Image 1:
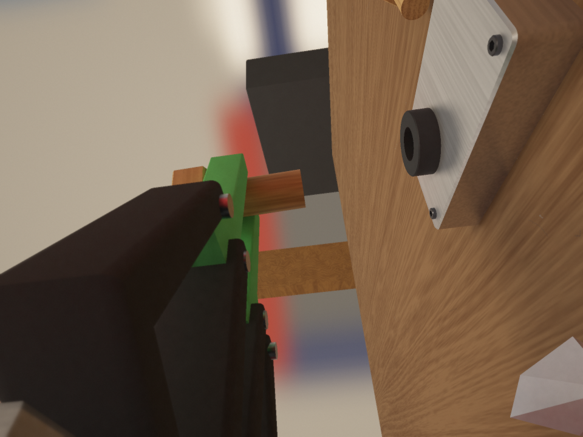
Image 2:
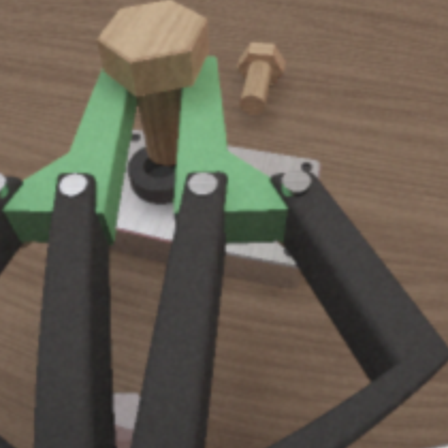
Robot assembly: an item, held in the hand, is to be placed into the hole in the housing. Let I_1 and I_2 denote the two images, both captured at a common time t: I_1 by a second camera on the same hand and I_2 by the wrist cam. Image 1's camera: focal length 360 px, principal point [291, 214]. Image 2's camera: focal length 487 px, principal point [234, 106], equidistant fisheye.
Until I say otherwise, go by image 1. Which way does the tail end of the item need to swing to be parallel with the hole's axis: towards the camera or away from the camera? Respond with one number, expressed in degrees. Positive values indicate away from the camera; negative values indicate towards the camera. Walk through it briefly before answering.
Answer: If it were straight, the item would be seen about 91° from end-on
It's seen about 89° from end-on
Its tail end leans 91 - 89 = 2° towards the camera, so its tip points away from the camera
Answer: 2
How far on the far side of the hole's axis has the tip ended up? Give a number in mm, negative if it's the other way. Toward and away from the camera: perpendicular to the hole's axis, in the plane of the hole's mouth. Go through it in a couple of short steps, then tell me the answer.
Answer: Image 1: tip at [302, 188], hole at [408, 144]
Image 2: tip at [169, 147], hole at [160, 164]
Let g be the gap along the axis, d the offset away from image 1's camera, and s the offset downward in image 1
s ≈ 10.2 mm
In image 1 it looks 31.3 mm out along the axis: 0.96 g + 0.26 d - 0.01 s = 31.3
In image 2 it looks 4.0 mm out along the axis: 0.69 g + 0.67 d - 0.28 s = 4.0
Solving: g = 41.5 mm, d = -32.5 mm
Answer: -32.5
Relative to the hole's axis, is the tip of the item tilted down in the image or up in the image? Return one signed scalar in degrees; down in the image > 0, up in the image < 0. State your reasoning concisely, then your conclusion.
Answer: Tip at [302, 188]
10 mm back along its center line: [270, 193]
If it were straight, that would be at [270, 192]
The difference has a component of 0.8 px down in the image
At about 3.29 px/mm, that's 0.8 / 3.29 = 0.2 mm
Its tail end leans asin(0.2 / 10) = 1° that way, so its tip points up in the image
Answer: -1
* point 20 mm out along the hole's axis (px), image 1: [356, 151]
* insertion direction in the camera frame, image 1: [0.99, -0.12, -0.06]
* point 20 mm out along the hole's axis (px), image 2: [153, 124]
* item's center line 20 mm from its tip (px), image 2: [160, 88]
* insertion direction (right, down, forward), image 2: [0.01, 0.76, 0.65]
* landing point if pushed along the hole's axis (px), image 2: [183, 238]
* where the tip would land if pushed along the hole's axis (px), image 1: [441, 170]
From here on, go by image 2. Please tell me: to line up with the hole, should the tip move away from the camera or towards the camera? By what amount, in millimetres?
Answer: 33.8 mm away
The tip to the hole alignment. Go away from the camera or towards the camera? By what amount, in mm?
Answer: 33.8 mm away
